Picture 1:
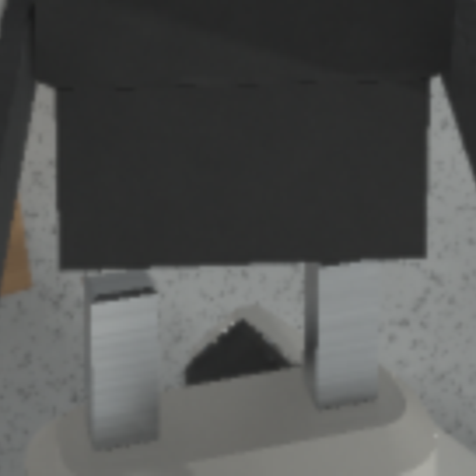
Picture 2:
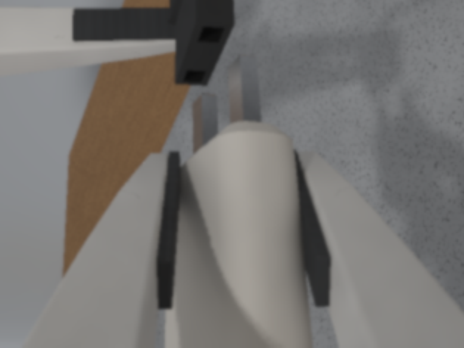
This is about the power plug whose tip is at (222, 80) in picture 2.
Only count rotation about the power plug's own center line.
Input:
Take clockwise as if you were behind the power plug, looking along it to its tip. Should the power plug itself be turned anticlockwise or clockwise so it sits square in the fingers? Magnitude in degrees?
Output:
anticlockwise, 22°
